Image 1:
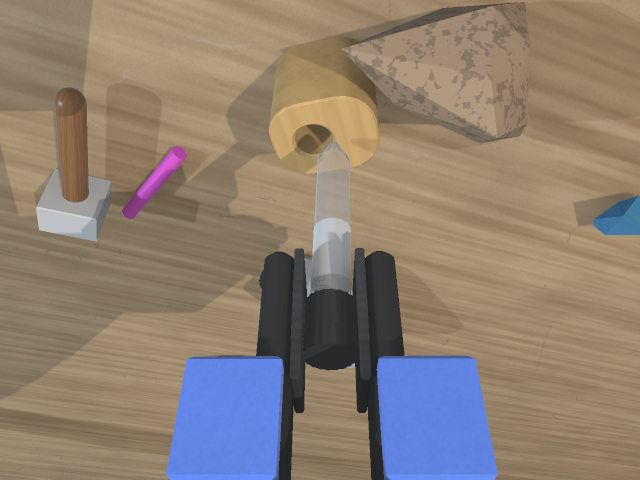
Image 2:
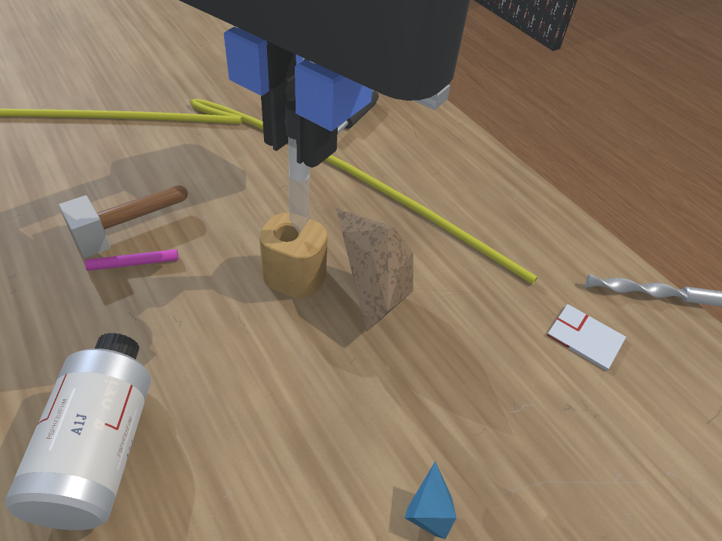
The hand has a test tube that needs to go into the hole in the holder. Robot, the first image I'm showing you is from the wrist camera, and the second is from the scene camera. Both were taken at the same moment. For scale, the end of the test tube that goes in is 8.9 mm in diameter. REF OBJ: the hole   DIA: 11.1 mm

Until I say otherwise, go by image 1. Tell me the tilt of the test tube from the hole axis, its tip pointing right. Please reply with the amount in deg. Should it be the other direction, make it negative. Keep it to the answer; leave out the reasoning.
1.1

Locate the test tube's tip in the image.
(334, 144)

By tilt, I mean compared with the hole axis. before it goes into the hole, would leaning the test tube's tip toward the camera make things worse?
no

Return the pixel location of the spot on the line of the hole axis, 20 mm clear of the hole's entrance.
(312, 191)

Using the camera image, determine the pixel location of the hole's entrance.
(313, 141)

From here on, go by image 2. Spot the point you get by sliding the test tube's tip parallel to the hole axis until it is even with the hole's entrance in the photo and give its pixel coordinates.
(299, 235)

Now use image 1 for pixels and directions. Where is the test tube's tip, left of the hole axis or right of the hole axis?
Right

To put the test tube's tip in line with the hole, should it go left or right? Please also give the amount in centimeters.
0.58 cm left

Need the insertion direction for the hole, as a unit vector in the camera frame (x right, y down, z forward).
[0.01, -0.78, 0.63]

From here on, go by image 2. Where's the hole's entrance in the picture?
(287, 232)

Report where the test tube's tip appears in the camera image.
(299, 230)

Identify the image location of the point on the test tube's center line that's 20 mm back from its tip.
(299, 197)

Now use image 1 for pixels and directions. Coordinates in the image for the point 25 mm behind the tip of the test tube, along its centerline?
(332, 206)

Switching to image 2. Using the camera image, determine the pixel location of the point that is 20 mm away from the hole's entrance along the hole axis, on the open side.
(286, 201)

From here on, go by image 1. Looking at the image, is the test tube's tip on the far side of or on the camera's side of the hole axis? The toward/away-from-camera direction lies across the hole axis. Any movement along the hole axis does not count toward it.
Camera's side

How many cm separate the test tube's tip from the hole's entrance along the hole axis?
0.34 cm

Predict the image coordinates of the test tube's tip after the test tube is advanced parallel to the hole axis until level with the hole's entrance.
(333, 136)
